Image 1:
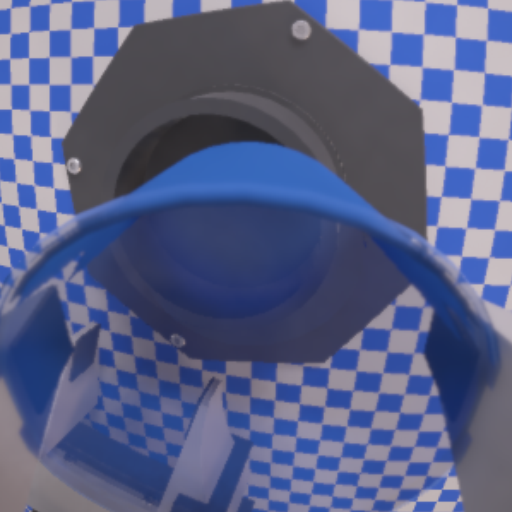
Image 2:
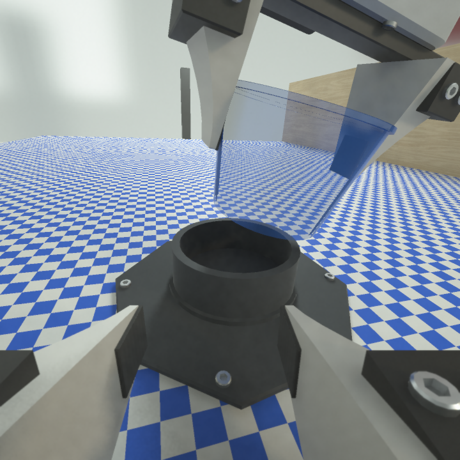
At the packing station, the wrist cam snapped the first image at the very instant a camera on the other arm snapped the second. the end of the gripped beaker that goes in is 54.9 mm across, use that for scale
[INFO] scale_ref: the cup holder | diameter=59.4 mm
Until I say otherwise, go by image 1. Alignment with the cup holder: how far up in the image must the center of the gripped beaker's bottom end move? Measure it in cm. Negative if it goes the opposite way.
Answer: +0.1
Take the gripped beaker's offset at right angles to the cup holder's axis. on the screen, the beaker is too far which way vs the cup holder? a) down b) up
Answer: a
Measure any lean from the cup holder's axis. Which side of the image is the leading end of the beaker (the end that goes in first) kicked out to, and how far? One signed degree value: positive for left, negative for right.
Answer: 11°
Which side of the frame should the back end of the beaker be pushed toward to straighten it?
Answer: Left
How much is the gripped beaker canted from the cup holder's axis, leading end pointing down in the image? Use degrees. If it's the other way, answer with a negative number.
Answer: -6
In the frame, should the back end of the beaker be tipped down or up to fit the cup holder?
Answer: up
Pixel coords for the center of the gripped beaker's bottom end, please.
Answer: (249, 256)
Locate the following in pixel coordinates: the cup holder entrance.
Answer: (210, 224)
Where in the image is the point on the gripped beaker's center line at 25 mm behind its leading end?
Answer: (245, 323)
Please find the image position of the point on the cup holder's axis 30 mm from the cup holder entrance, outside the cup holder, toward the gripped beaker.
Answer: (168, 270)
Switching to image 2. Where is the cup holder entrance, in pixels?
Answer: (235, 241)
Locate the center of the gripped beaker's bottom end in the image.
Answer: (264, 211)
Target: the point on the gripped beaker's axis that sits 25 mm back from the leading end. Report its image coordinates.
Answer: (281, 165)
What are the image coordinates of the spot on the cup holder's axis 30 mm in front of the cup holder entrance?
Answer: (239, 186)
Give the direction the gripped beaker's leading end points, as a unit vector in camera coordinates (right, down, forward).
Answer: [-0.25, 0.86, 0.44]
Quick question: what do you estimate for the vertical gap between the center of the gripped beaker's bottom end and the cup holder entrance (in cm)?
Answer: 1.6
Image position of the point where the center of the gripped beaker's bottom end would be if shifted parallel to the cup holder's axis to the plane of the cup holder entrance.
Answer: (261, 239)
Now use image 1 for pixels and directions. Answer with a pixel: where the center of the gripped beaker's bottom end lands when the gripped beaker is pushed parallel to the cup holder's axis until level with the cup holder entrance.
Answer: (263, 232)
